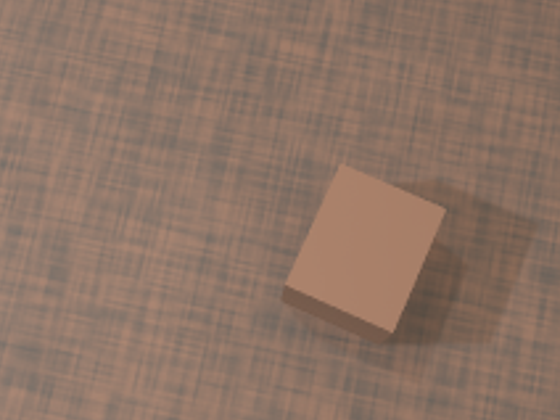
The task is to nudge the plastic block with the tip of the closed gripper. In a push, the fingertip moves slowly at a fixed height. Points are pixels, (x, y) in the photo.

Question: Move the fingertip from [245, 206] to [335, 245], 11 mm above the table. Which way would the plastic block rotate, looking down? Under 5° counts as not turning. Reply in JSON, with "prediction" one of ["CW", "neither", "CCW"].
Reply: {"prediction": "neither"}
